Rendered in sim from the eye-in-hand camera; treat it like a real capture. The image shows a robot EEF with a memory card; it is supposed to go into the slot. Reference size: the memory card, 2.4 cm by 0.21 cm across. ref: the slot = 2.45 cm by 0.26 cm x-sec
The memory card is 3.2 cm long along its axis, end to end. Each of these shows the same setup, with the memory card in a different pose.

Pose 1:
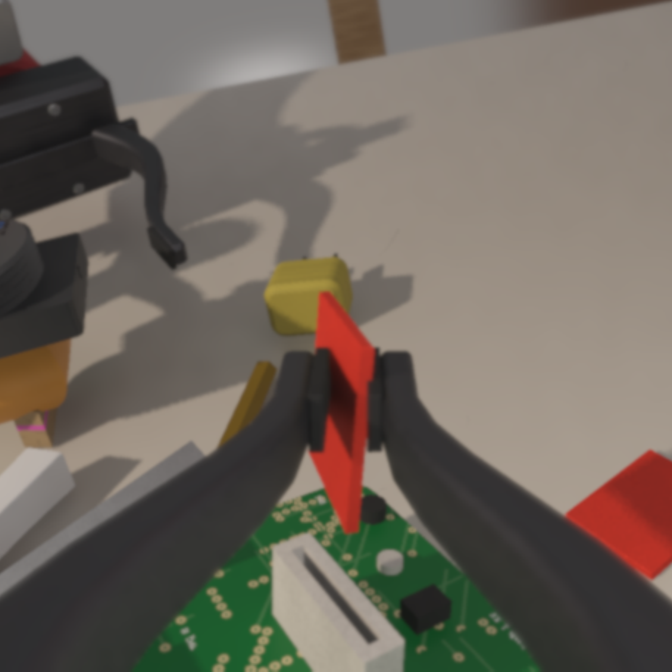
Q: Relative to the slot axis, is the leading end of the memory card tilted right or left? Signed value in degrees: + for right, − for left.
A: -3
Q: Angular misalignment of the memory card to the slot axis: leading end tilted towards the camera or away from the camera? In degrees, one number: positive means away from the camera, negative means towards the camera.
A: -1
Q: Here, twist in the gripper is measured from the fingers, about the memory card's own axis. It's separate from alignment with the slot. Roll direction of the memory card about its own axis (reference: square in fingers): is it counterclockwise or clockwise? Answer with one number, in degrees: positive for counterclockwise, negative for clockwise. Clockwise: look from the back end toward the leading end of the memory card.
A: 18
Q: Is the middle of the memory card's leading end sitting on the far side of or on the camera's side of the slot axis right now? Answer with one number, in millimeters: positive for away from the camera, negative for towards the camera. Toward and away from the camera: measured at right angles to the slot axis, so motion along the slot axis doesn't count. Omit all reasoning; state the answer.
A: 11.2
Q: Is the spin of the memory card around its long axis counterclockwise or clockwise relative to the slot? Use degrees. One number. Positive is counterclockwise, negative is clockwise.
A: -15
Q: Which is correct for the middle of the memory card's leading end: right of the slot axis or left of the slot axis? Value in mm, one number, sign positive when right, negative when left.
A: -0.8
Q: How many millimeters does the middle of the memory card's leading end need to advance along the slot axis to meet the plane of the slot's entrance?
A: 11.1 mm

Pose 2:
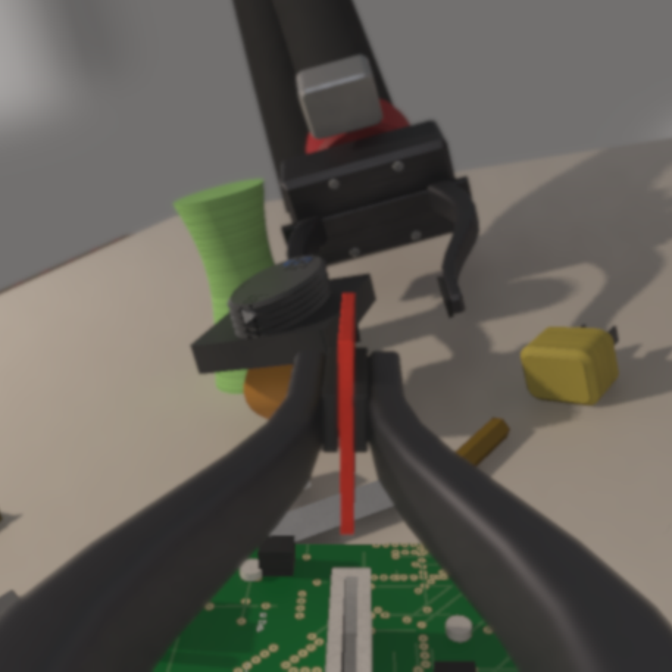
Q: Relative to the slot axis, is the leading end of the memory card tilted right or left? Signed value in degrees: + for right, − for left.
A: 0
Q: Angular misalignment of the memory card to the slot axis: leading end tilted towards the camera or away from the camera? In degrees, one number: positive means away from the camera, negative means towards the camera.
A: 0
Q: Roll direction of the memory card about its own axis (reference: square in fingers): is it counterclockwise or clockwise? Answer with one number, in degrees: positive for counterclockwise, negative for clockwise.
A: 0
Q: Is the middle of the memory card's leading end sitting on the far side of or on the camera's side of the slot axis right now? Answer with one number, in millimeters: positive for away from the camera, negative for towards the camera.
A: 0.0
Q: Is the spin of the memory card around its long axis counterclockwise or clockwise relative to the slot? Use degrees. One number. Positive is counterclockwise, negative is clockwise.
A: 0
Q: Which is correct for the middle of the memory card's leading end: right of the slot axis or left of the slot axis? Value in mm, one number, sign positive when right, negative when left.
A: 0.0
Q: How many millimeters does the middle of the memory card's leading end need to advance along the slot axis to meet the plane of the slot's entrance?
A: 25.5 mm

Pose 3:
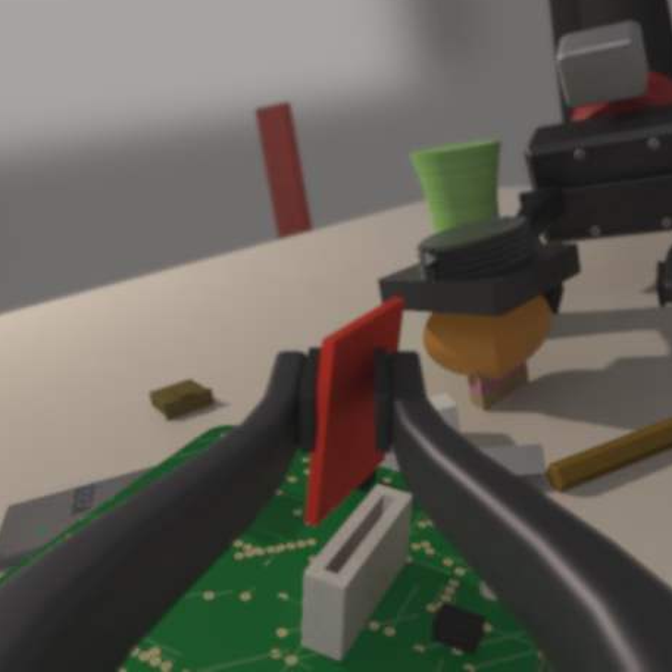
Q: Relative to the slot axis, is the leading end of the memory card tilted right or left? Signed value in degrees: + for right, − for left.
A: -3
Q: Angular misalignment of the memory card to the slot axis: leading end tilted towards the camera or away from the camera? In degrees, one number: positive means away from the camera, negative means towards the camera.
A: 1
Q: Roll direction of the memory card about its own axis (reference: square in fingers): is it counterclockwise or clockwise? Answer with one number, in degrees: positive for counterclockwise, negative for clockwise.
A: -29
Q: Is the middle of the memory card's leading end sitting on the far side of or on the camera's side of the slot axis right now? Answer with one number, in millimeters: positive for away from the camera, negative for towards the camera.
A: -1.4
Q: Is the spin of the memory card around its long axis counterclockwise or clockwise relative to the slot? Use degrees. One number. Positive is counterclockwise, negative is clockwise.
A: -4
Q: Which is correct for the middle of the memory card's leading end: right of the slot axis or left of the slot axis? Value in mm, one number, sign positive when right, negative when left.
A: -3.0
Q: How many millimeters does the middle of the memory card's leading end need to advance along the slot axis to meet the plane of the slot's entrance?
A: 9.0 mm
